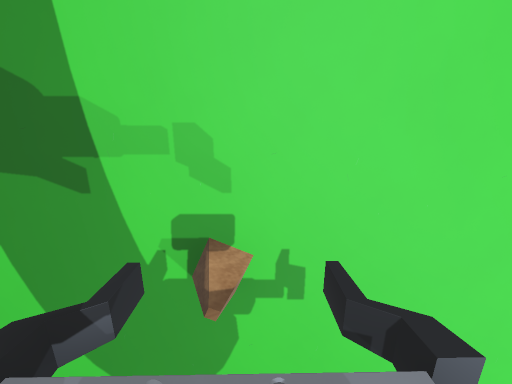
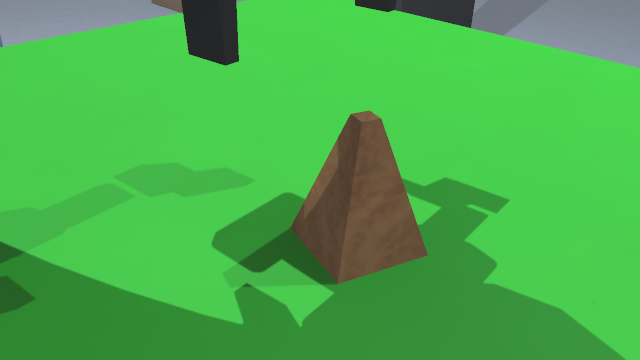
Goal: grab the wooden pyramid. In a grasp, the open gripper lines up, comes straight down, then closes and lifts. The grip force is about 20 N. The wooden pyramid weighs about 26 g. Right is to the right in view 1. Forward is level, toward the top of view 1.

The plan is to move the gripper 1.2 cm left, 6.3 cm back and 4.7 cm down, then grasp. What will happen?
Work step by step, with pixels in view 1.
Open fingertips: (163, 311) and (285, 309)
Their height above the table: 3.3 cm
Way in: clear.
The fingers overlap it by 1.4 cm from their tips.
They meet a corner or a slope.
That's too steep for friction to hold.
Answer: It slips out as the fingers close.

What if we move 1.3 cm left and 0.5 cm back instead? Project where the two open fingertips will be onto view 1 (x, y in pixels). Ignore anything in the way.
(118, 285) and (299, 284)

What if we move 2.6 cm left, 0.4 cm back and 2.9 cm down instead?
(123, 256) and (272, 254)
